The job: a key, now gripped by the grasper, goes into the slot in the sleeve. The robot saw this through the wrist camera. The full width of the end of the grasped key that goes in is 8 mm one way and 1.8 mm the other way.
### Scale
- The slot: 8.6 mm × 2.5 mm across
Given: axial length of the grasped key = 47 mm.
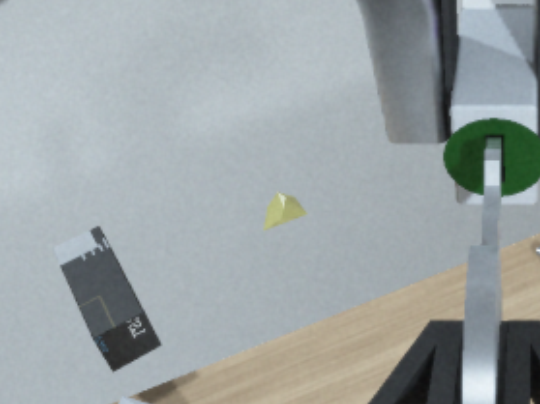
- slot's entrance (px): (495, 158)
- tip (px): (494, 145)
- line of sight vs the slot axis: 40.9°
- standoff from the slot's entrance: 2.4 mm
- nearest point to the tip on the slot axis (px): (494, 170)
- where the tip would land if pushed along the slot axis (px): (495, 134)
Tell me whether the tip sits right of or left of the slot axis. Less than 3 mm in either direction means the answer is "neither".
neither
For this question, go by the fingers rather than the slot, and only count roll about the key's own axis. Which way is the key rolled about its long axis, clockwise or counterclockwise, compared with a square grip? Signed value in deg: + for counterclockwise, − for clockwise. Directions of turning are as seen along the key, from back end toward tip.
0.0
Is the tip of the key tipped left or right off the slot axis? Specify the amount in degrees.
left, 0.4°
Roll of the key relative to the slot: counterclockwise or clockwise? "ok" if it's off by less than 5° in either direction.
ok
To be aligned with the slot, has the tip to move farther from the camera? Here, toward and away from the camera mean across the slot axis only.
yes
